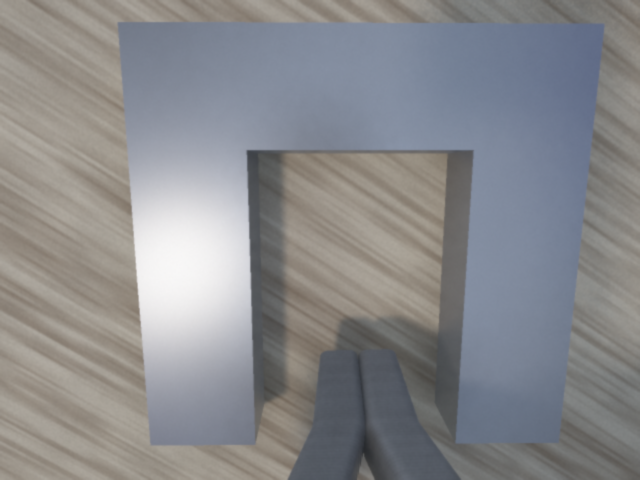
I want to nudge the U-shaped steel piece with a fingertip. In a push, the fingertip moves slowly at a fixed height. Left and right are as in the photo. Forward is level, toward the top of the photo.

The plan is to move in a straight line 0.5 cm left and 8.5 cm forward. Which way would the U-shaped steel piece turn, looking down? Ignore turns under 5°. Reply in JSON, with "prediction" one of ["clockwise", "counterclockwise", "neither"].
{"prediction": "neither"}
